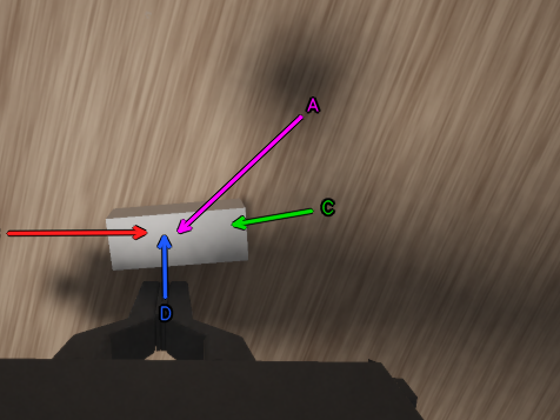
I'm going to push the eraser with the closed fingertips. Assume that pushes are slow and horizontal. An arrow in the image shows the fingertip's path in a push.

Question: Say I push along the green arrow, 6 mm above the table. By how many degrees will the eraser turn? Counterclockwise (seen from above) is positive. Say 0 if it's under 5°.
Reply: 0
